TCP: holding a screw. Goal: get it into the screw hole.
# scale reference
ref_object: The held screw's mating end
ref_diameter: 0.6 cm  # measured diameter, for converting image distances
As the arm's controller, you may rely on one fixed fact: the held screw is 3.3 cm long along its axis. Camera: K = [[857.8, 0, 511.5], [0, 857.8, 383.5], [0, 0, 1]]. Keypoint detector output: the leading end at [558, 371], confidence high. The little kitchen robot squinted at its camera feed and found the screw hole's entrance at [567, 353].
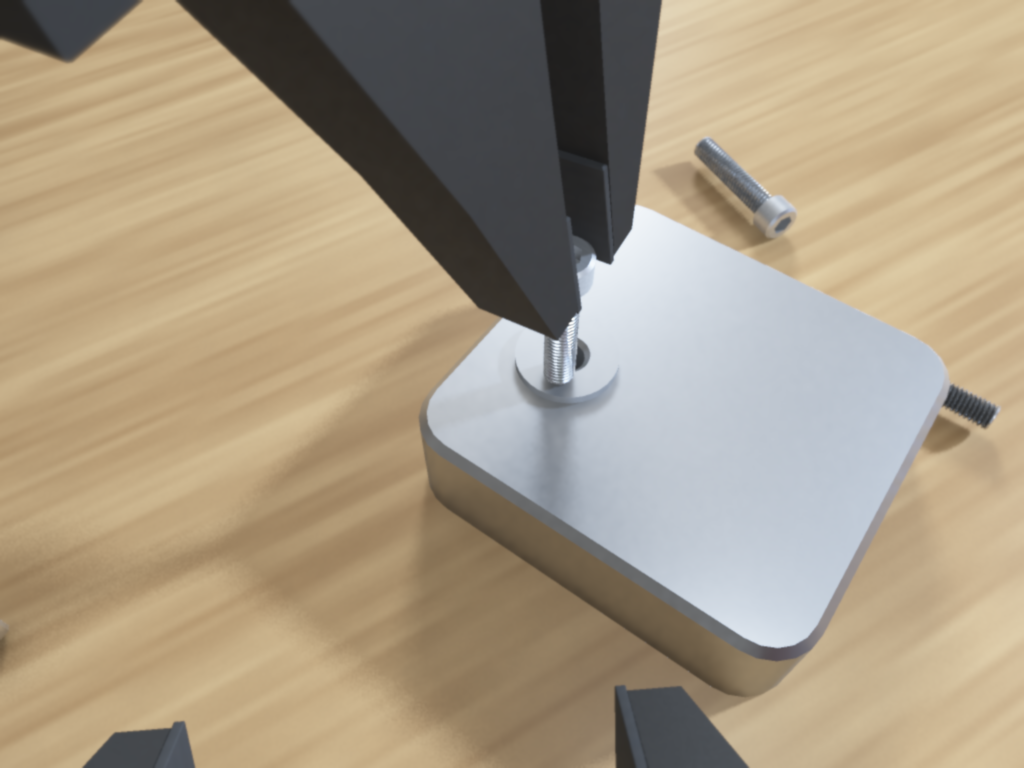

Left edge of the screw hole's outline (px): [549, 352]
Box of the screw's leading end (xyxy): [543, 359, 574, 385]
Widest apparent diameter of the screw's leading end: 31 px
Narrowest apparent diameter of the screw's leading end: 26 px
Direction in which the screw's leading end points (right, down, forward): [0.01, 0.54, 0.84]

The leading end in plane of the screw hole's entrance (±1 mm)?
Yes
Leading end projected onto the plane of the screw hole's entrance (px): [558, 372]

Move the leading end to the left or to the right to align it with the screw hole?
Right

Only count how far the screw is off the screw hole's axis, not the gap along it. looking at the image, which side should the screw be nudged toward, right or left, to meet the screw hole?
right

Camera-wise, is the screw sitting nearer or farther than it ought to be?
nearer

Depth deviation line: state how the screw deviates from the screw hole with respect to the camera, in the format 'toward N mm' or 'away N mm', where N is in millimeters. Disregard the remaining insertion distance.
toward 4 mm

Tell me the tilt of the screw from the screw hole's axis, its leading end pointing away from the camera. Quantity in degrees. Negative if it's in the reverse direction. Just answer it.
1
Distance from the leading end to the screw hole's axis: 5 mm
